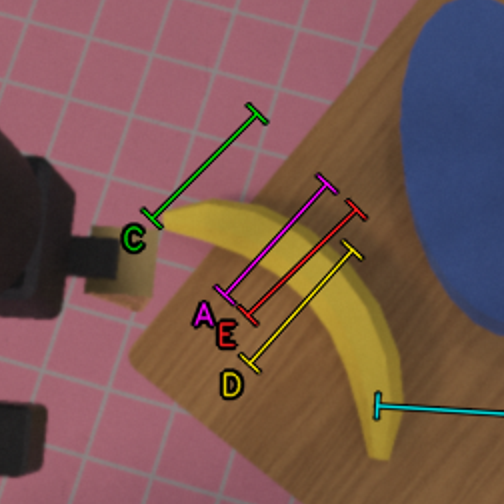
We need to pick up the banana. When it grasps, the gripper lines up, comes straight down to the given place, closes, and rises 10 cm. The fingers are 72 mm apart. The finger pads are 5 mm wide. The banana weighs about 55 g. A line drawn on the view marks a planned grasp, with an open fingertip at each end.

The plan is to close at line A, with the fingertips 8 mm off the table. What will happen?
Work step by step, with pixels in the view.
Open fingertips: (224, 295) and (327, 184)
Way in: clear.
The fingers overlap it by 15 mm from their tips.
Width at the pads: 26 mm
Once gripped, the pads press on it about 10° from head-on.
Weight: about 55 g
Center of mass: (313, 294), 33 mm horizontally from the middle of where it's gripped
The pads can hold that.
Answer: It's held firmly, and lifts cleanly.
